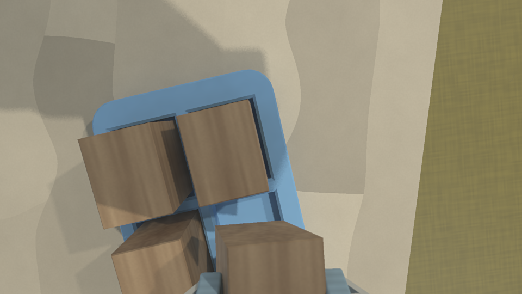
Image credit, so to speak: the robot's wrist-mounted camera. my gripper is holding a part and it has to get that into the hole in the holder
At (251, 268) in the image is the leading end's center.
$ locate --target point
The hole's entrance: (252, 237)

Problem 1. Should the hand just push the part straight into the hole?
No. Swing the part's back end 11° left and 12° away from the camera, pivoting on its leading end. Roll it 12° counterclockwise, as seen from its back end. Then push it straight in.
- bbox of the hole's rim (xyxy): [211, 191, 292, 282]
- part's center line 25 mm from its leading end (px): (267, 291)
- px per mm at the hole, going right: 2.3
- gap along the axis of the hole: 28 mm
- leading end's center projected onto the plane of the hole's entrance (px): (252, 239)
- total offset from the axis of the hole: 1 mm
